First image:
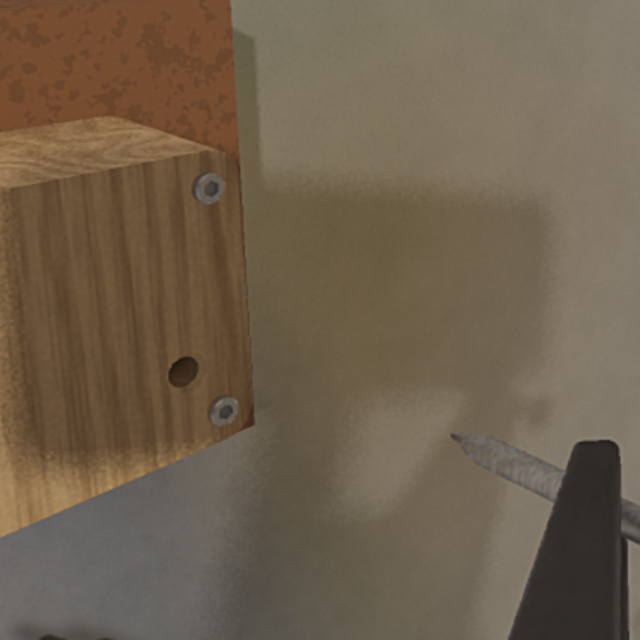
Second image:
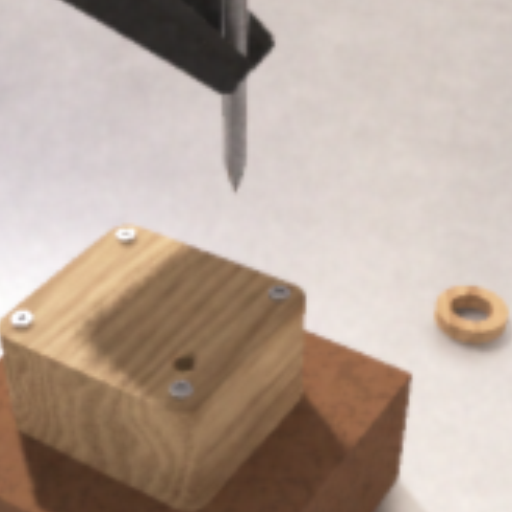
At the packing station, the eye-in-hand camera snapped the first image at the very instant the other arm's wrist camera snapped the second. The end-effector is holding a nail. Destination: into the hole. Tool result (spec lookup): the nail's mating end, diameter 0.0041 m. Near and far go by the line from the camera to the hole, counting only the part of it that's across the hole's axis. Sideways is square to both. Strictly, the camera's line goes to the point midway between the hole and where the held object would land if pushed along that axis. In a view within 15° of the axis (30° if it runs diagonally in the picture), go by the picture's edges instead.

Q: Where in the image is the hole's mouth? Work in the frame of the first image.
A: [186, 373]

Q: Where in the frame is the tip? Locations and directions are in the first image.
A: [451, 434]

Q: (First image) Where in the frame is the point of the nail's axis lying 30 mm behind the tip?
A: [622, 516]

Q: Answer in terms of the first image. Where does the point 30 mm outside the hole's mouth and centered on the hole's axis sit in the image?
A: [311, 441]

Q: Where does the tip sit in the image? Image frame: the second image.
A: [235, 191]

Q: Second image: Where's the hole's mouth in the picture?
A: [184, 361]

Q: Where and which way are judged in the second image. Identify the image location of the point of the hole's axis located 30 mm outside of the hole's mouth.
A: [177, 237]

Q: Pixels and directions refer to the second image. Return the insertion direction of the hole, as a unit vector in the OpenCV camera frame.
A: [-0.02, 0.66, 0.75]

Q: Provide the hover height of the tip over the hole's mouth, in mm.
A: 43.8 mm

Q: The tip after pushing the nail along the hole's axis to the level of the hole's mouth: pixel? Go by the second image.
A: [237, 380]

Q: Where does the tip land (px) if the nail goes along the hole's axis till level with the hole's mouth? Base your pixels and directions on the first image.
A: [260, 342]

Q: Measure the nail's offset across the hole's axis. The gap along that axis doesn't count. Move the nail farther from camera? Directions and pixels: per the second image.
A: Yes

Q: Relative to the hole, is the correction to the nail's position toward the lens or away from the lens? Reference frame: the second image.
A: Away from the lens

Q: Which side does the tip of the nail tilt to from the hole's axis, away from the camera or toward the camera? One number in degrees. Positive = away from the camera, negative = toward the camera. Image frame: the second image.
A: 0

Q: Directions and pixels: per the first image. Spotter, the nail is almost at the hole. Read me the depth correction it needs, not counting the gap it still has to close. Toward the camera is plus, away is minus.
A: +8.7 mm

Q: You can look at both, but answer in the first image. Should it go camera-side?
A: Yes.
